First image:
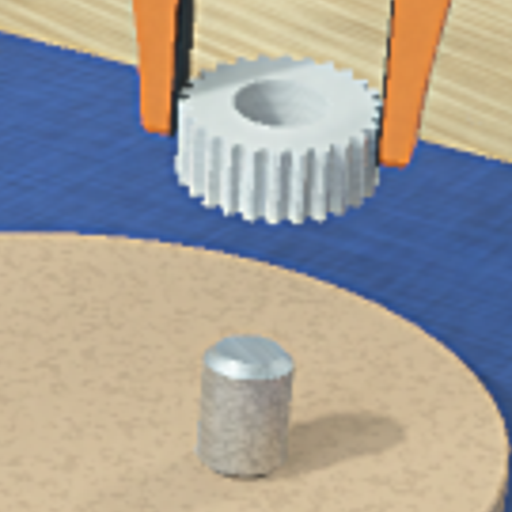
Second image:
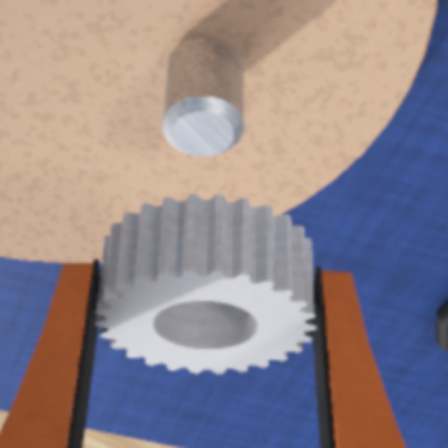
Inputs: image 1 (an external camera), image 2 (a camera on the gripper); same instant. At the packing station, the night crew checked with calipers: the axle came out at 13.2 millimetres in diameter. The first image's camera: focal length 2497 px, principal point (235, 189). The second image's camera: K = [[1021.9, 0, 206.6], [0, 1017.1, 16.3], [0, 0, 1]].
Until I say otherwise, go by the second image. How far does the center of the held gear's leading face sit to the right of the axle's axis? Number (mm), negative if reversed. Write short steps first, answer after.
Leading end at (207, 251), axle at (202, 134)
Gap along the axis ≈ 26.6 mm
Pushed straight on, it lands at (211, 119)
Its miss has a component of 8.4 px to the right
Scale that way ≈ 6.33 px/mm
Offset = 8.4 / 6.33 = 1.3 mm
Answer: 1.3
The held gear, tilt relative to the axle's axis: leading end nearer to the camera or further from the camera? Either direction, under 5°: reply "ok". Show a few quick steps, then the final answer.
Leading end at (207, 251)
10 mm back along its center line: (205, 319)
If it were straight, that would be at (205, 312)
The difference has a component of 8.1 px further from the camera
At about 4.8 px/mm, that's 8.1 / 4.8 = 1.7 mm
Its rear end leans asin(1.7 / 10) = 10° that way, so its leading end points nearer to the camera
Answer: nearer
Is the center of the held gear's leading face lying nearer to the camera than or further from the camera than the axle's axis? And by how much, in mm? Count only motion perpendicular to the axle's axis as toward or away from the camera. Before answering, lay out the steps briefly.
The second image: leading end at (207, 251), axle at (202, 134)
The first image: leading end at (278, 170), axle at (249, 349)
Let g be the gap along the axis, d the offset away from the second image's camera, and s the offset to the right in the second image
s ≈ 1.3 mm
In the second image it looks 16.0 mm out along the axis: 0.69 g + 0.72 d = 16.0
In the first image it looks 25.3 mm out along the axis: 0.91 g - 0.42 d - 0.07 s = 25.3
Solving: g = 26.5 mm, d = -3.1 mm
Answer: nearer, 3.1 mm
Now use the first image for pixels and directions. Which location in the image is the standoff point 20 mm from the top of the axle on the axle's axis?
(260, 220)
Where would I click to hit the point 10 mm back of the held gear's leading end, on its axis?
(281, 108)
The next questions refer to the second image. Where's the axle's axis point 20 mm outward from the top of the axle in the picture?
(199, 230)
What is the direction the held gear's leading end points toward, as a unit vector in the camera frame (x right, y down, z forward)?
[0.03, -0.73, 0.69]
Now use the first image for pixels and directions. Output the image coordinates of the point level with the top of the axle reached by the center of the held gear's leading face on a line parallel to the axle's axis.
(263, 341)
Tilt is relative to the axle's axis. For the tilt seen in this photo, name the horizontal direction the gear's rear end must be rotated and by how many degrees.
Right, 2°
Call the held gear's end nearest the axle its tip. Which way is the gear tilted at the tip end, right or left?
Right
